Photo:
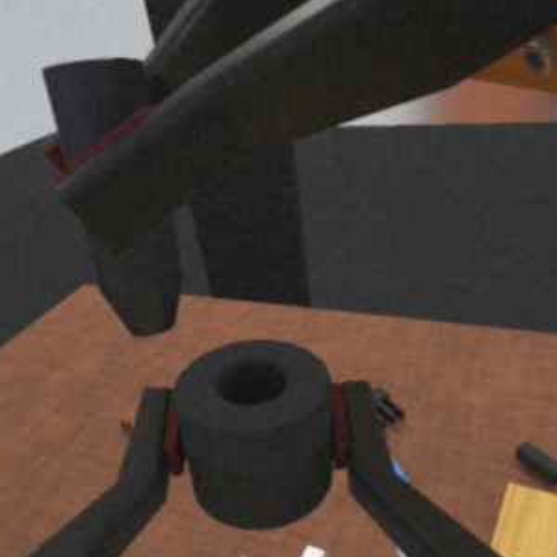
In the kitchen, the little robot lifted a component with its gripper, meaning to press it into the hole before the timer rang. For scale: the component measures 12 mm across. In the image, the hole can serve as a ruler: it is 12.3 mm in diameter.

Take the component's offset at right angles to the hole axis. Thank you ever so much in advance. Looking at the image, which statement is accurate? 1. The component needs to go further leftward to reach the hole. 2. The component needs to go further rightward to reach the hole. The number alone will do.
2
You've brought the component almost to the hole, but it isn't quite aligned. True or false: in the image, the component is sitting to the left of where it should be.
True
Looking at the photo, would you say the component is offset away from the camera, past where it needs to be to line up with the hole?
No
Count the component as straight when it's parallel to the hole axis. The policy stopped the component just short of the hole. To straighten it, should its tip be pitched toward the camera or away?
Its tip should be pitched away from the camera.
